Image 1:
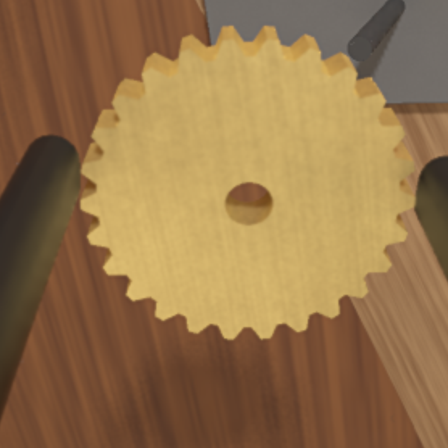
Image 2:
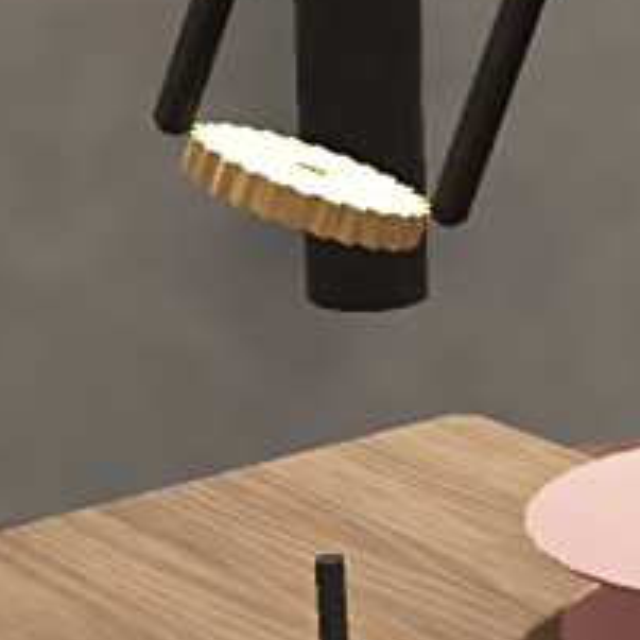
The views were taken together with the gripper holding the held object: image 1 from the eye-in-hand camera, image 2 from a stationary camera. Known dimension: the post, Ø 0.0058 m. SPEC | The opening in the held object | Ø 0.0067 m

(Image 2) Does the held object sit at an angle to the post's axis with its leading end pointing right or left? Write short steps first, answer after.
Leading end at [300, 203]
10 mm back along its center line: [317, 154]
If it were straight, that would be at [297, 151]
The difference has a component of 19.7 px right
At about 5.4 px/mm, that's 19.7 / 5.4 = 3.6 mm
Its back end leans asin(3.6 / 10) = 21° that way, so its leading end points left
=> left
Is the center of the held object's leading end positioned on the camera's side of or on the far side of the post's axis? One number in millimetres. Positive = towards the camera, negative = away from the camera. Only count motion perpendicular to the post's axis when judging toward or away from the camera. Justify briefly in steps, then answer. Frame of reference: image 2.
Image 2: leading end at [300, 203], post at [329, 558]
Image 1: leading end at [247, 181], post at [359, 49]
Let g be the gap along the axis, d the offset away from image 2's camera, and s the offset to the right in image 2
s ≈ -1.5 mm
In image 2 it looks 67.1 mm out along the axis: 0.93 g + 0.36 d = 67.1
In image 1 it looks 25.0 mm out along the axis: 0.31 g - 0.79 d - 0.53 s = 25.0
Solving: g = 72.9 mm, d = -2.0 mm
=> 2.0
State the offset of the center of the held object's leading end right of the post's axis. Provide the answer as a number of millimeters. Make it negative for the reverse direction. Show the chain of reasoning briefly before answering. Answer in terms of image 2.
Leading end at [300, 203], post at [329, 558]
Gap along the axis ≈ 72.8 mm
Pushed straight on, it lands at [322, 563]
Its miss has a component of 7.5 px left
Scale that way ≈ 5.12 px/mm
Offset = 7.5 / 5.12 = 1.5 mm
=> -1.5
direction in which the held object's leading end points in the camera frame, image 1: [-0.01, -0.42, 0.91]
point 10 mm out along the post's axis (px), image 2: [326, 511]
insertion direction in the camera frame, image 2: [0.01, 0.96, 0.28]
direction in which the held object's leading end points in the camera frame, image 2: [-0.35, 0.91, 0.20]
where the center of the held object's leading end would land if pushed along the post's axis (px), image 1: [352, 58]
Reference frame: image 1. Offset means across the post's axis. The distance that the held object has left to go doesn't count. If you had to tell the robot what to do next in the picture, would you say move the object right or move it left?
I'd say move it right.
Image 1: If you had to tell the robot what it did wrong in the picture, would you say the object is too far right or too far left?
I'd say it's too far left.
